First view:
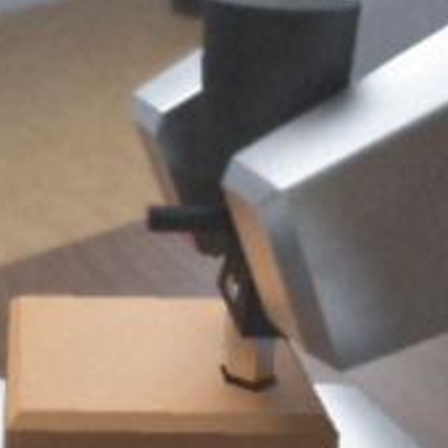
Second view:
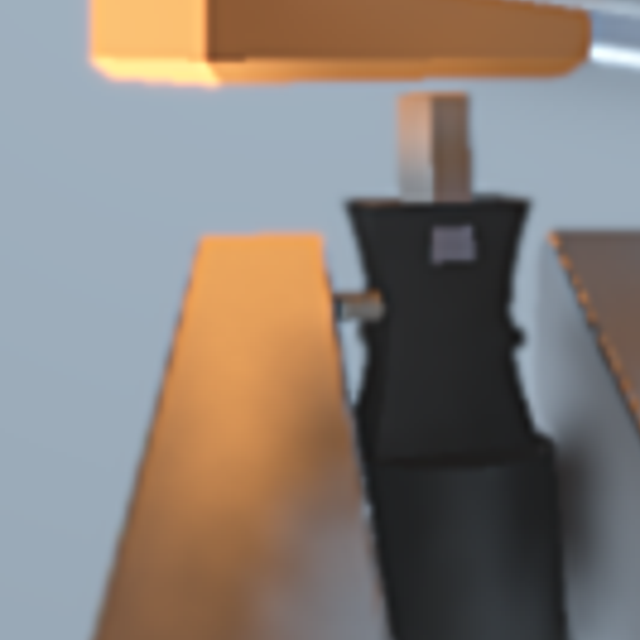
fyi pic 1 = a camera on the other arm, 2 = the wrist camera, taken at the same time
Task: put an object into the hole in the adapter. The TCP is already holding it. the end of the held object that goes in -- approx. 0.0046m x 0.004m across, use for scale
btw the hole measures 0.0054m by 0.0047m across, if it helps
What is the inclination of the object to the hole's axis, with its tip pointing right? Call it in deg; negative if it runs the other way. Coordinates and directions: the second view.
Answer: 0
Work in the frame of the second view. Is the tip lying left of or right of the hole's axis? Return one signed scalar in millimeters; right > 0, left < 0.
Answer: 0.1
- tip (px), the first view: [247, 367]
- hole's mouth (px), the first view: [248, 374]
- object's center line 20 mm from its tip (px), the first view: [266, 155]
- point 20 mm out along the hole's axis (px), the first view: [266, 164]
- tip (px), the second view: [434, 93]
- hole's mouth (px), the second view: [432, 78]
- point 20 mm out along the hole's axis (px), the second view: [442, 461]
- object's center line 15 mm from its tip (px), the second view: [440, 378]
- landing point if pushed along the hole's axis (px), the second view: [434, 77]
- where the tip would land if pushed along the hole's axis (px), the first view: [246, 375]
